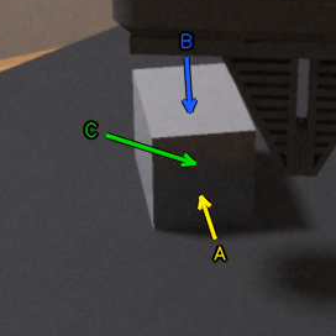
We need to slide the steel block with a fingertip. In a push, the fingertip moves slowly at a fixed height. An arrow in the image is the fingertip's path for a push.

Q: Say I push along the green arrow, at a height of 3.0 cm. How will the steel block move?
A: It slides, and turns counterclockwise by about 30° (seen from above).
